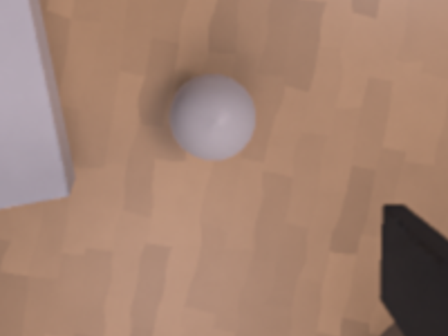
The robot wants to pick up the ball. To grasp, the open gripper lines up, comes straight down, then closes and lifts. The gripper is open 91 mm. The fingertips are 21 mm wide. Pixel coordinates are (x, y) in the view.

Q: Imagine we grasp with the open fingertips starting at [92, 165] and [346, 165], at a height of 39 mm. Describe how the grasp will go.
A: The fingers miss it, and close on air.
